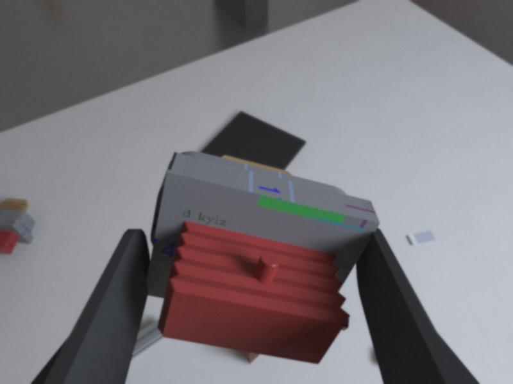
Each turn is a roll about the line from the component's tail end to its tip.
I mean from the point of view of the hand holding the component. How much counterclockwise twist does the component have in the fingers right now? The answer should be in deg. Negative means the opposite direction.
-16
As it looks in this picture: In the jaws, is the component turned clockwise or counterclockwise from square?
Clockwise
